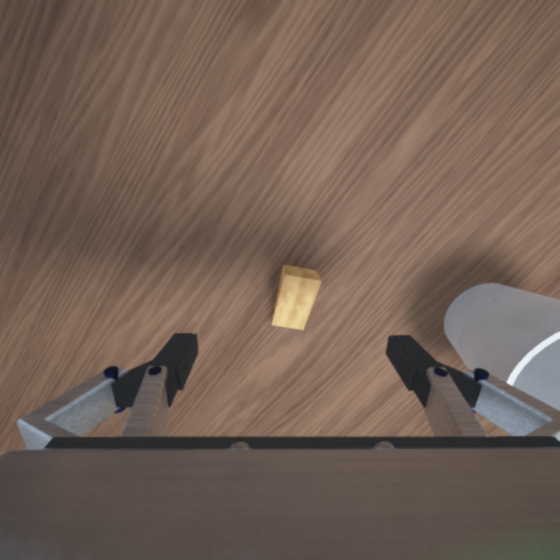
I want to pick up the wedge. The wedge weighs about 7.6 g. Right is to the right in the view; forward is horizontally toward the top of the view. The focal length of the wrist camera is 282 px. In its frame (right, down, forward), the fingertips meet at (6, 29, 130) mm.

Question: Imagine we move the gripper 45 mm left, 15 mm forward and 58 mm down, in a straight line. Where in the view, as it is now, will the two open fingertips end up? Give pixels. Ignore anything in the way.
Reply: (146, 271) and (285, 273)

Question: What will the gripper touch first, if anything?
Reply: The wedge
